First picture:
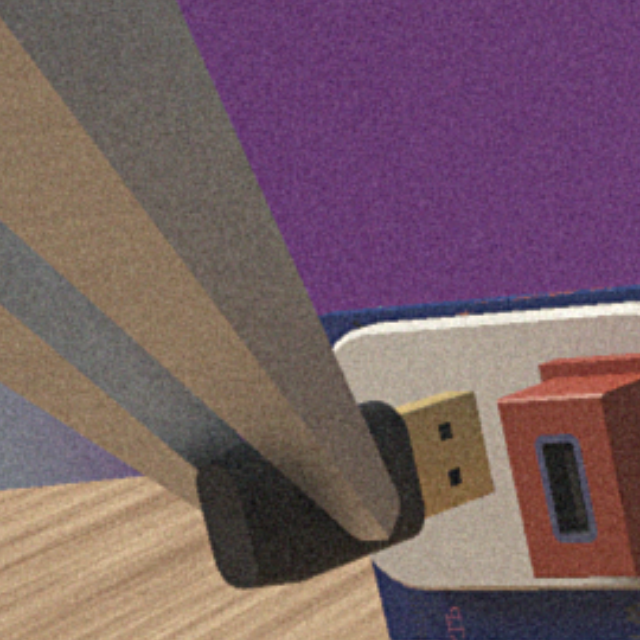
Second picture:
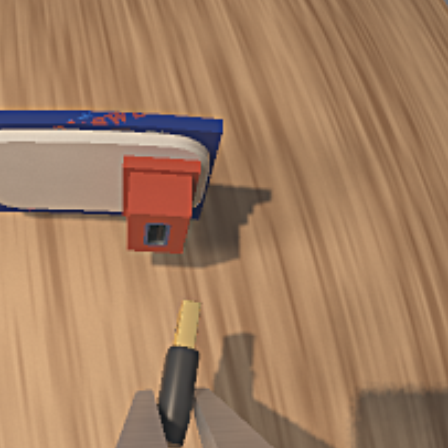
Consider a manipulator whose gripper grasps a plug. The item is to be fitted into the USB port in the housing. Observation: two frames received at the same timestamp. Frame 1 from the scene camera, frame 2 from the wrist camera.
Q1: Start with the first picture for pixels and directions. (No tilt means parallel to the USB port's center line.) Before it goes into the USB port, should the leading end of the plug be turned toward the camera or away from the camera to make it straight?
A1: away
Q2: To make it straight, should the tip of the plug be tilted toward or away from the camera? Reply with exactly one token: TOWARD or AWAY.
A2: AWAY
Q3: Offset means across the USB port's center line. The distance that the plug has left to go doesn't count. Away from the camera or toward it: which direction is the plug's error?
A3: Toward the camera.
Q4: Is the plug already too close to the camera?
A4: Yes
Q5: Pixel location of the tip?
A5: x=472, y=441
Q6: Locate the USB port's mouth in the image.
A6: x=566, y=489
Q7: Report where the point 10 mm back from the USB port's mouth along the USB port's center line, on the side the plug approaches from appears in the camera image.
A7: x=520, y=510
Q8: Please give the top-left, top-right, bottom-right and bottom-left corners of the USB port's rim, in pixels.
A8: x=541, y=443, x=572, y=441, x=591, y=534, x=560, y=535
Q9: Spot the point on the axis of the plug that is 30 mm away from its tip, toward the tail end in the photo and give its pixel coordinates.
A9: x=262, y=515
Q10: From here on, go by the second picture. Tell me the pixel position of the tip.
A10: x=189, y=308
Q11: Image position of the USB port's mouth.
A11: x=156, y=234
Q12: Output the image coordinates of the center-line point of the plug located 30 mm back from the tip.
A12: x=170, y=426
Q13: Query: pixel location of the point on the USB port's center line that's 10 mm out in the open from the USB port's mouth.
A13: x=155, y=266
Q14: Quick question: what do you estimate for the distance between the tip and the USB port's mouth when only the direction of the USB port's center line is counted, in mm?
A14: 26.2 mm
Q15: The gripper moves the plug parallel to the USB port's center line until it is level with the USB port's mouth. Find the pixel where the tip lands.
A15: x=191, y=216
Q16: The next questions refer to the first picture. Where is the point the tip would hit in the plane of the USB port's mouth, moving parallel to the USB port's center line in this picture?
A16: x=601, y=390
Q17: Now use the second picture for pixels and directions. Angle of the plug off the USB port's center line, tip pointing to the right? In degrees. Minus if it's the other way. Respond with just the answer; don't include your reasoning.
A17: 7
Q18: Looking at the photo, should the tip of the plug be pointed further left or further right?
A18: It should be pointed further left.
